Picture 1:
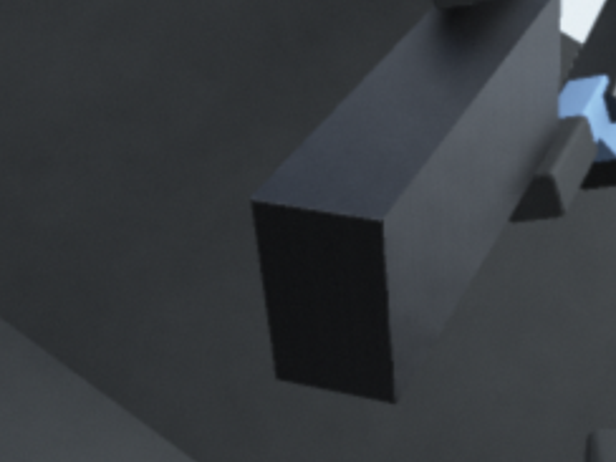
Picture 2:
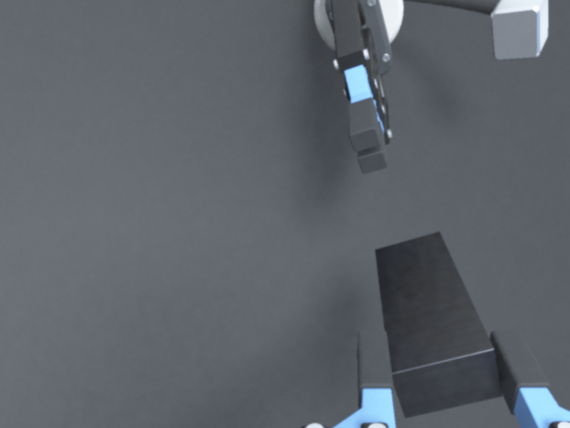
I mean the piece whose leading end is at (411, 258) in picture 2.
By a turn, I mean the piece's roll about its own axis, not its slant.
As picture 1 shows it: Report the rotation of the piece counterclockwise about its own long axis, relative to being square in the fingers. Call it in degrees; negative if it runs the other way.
-17

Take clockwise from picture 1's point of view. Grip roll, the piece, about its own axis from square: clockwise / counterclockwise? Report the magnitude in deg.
Clockwise, 17 degrees

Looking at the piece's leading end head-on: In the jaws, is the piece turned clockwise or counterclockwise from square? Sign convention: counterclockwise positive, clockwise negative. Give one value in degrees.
-17

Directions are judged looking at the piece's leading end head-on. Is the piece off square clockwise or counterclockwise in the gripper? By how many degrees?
Clockwise, 17 degrees
